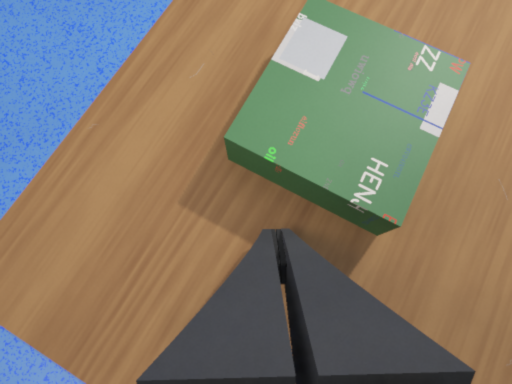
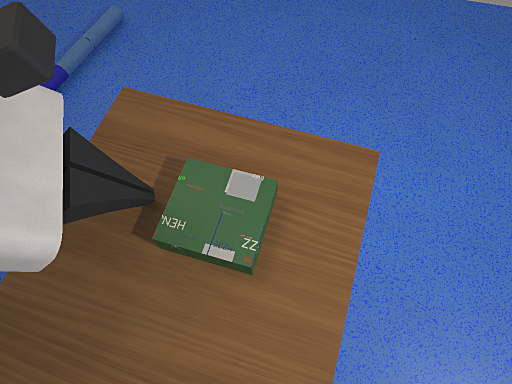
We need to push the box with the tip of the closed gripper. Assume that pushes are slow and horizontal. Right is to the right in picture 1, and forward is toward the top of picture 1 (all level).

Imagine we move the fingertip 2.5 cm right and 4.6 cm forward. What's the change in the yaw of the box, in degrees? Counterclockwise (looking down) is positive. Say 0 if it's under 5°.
0

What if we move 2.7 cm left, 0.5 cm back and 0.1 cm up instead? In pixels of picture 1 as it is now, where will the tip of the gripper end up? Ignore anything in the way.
(210, 249)

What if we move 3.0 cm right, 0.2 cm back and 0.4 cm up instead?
(349, 240)
